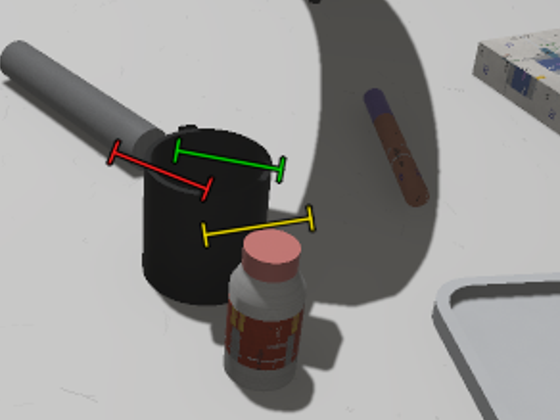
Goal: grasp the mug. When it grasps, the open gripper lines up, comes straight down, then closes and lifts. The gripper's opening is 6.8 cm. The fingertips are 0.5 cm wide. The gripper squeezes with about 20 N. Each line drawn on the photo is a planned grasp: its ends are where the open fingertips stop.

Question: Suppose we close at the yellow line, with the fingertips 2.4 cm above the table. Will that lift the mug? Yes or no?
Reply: Yes
